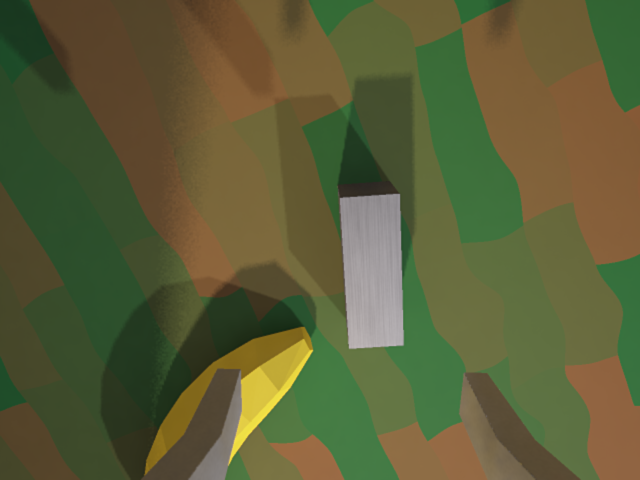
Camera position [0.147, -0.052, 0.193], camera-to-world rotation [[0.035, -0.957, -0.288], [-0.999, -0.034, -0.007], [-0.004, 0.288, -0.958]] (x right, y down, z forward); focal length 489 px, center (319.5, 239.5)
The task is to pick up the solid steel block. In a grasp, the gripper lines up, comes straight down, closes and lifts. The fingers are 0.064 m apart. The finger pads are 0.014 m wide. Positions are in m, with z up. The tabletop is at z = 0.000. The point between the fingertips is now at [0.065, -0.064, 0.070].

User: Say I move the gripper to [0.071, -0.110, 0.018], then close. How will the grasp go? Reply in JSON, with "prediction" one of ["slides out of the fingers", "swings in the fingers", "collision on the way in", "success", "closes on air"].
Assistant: {"prediction": "collision on the way in"}

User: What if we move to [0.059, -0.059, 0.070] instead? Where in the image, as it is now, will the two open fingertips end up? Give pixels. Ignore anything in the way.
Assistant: [225, 404] and [443, 408]

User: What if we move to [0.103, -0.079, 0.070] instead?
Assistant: [299, 266] and [537, 270]

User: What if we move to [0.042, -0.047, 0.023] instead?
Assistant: [217, 370] and [379, 373]

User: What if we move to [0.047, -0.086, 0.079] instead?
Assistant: [316, 463] and [541, 467]

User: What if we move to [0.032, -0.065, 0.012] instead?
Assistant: [268, 378] and [419, 381]

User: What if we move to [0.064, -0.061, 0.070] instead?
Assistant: [231, 392] and [450, 396]

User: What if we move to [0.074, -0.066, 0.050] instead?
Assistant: [259, 330] and [455, 333]

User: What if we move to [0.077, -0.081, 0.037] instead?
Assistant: [305, 305] and [489, 308]
